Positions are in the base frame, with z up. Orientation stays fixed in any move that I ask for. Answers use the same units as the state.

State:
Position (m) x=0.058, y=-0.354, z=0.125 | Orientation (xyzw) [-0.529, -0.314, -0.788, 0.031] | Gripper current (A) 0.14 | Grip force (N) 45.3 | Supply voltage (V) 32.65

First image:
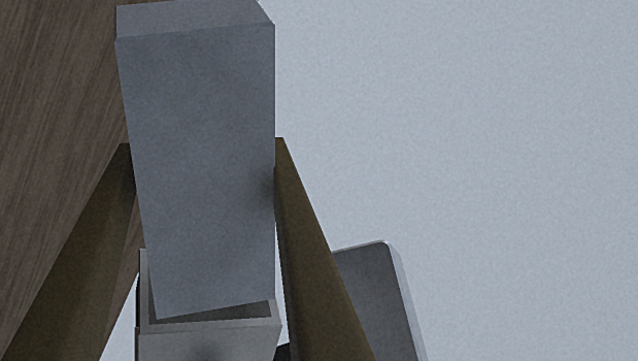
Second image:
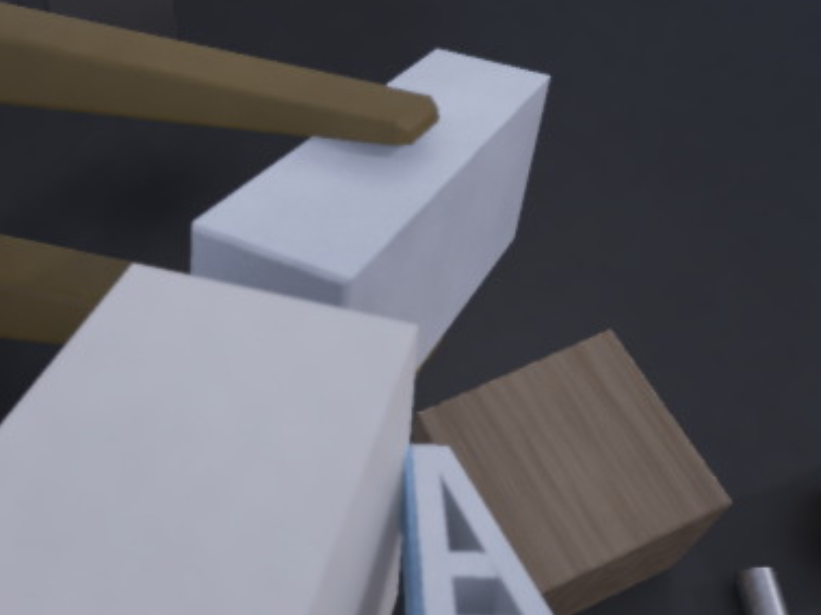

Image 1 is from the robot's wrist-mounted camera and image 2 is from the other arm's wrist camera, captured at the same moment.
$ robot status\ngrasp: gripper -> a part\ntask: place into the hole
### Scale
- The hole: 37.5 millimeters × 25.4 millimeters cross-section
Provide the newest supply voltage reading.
32.65 V
